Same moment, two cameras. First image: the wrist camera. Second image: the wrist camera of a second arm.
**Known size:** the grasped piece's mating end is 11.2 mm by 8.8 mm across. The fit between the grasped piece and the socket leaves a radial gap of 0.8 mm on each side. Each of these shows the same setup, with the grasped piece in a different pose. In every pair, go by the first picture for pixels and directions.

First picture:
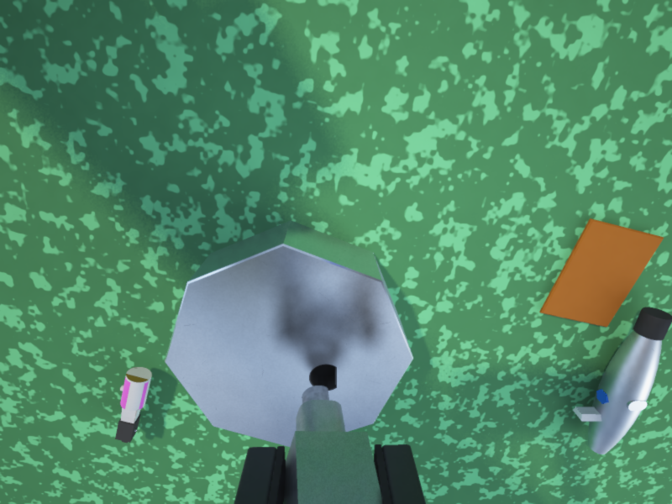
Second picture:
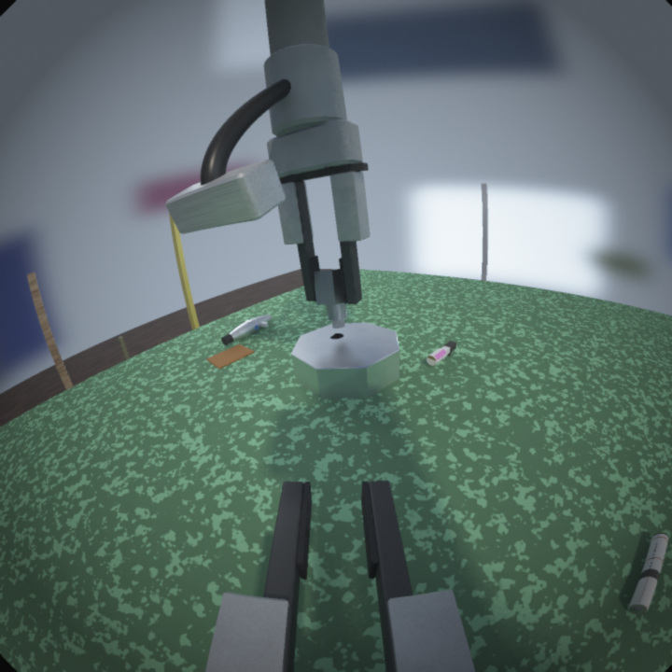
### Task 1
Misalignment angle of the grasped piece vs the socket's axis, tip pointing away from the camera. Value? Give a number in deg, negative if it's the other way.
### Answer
-10
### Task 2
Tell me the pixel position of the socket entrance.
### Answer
(325, 377)

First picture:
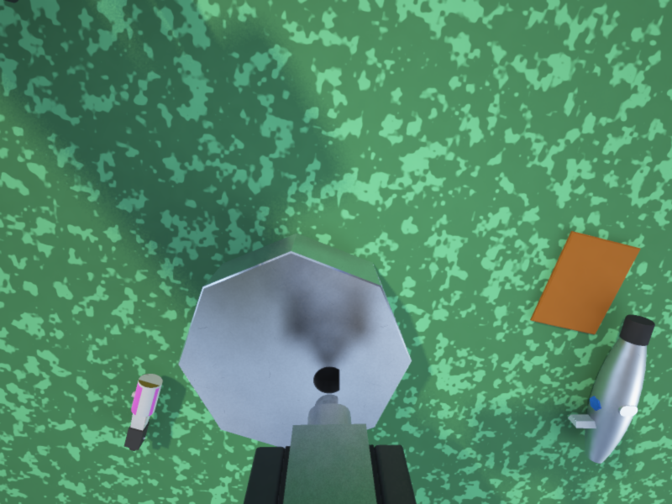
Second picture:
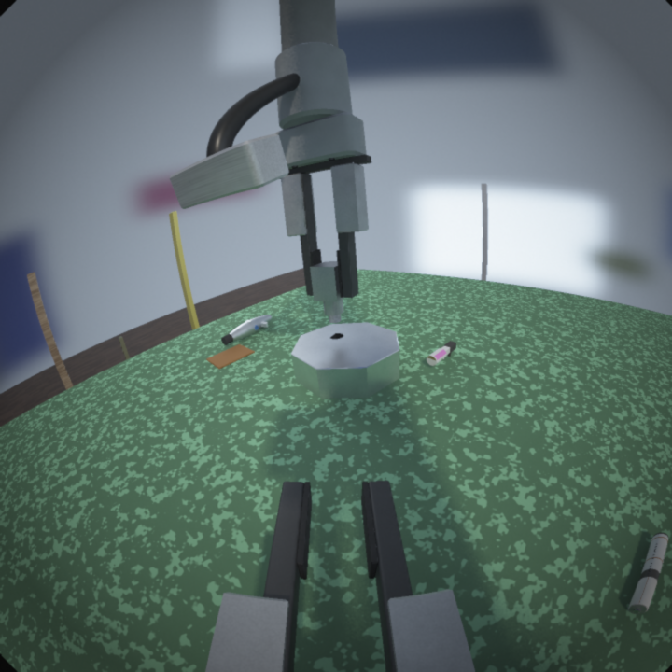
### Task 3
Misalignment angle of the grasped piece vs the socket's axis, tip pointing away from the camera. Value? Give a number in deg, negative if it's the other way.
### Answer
0
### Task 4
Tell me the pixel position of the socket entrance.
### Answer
(329, 380)

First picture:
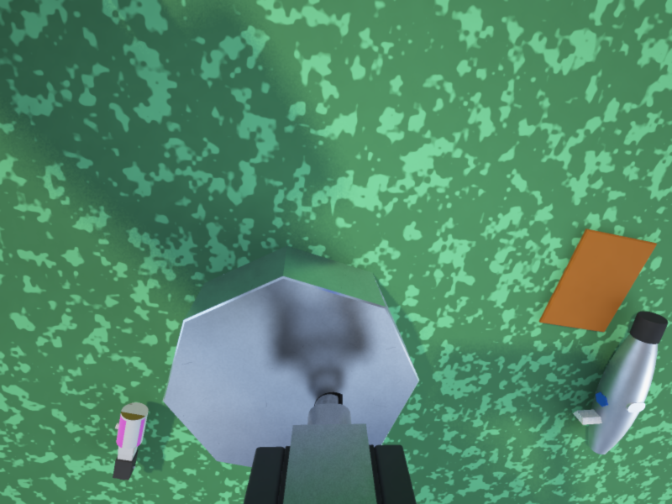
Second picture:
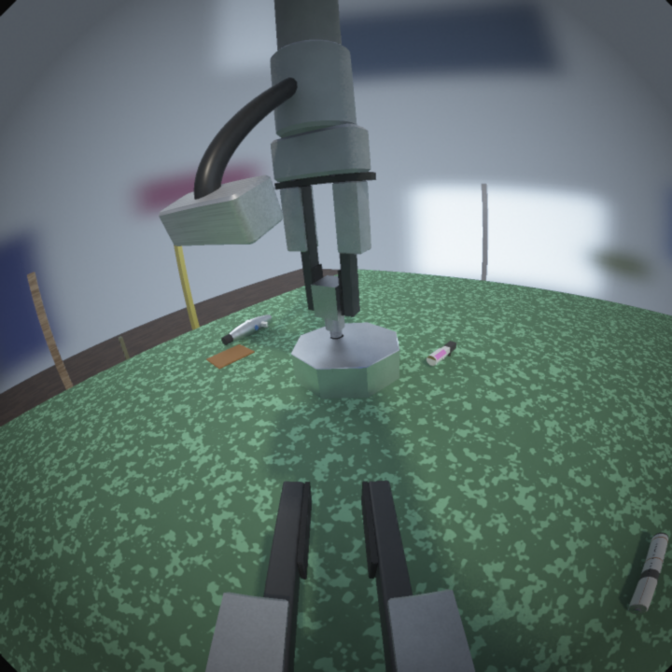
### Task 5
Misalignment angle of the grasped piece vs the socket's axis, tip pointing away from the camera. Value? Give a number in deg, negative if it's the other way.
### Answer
+5
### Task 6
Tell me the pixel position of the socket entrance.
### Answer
(331, 405)

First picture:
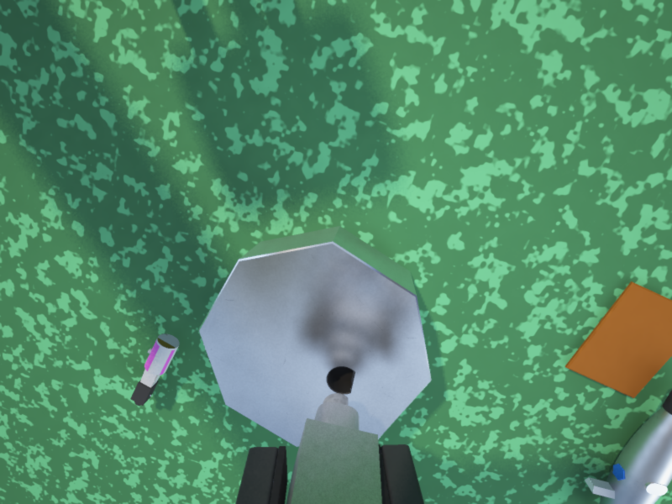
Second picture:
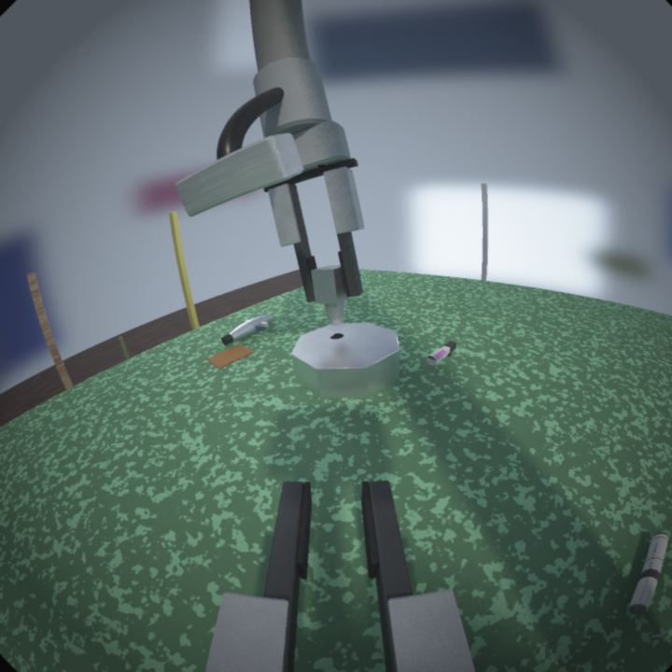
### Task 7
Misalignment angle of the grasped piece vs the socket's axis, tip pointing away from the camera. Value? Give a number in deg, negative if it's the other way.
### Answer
-2
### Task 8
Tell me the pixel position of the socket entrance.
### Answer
(342, 380)
